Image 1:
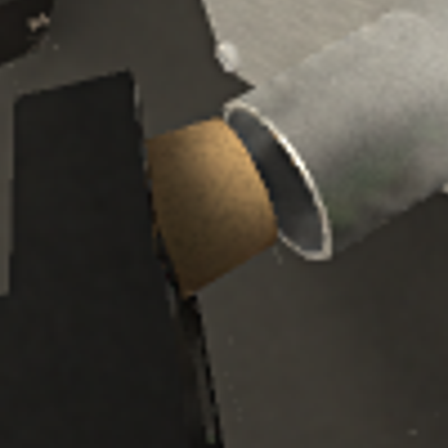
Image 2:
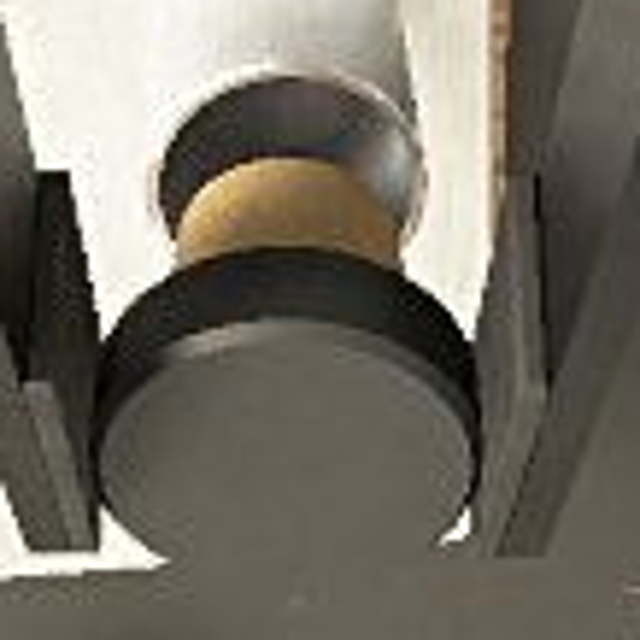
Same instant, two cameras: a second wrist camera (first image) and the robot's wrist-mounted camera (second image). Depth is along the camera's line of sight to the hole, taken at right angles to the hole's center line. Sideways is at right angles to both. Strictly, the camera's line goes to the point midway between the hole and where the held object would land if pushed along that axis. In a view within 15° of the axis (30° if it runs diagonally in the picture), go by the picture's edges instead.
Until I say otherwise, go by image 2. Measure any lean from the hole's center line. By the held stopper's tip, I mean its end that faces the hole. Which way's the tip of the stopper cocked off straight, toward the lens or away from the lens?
Toward
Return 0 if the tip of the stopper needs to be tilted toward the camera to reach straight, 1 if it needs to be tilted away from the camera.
1
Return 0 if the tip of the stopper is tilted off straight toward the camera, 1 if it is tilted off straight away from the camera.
0
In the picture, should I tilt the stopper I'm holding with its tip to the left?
Yes
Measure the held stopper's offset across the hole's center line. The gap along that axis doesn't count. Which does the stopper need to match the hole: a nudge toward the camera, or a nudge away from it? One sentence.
It needs a nudge toward the camera.
